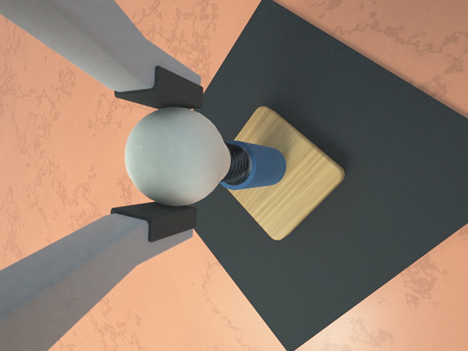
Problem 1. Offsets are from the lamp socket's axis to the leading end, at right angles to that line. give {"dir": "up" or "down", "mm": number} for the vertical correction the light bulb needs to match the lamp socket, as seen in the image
{"dir": "down", "mm": 0.8}
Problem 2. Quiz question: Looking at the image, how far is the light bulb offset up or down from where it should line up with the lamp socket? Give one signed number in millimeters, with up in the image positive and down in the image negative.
+0.8 mm
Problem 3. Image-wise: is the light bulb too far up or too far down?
Too far up
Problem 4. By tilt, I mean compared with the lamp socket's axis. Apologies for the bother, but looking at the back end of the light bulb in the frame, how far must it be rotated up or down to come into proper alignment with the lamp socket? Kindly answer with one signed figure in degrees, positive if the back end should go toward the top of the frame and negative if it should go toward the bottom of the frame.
-2°
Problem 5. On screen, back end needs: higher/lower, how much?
Lower, 2°
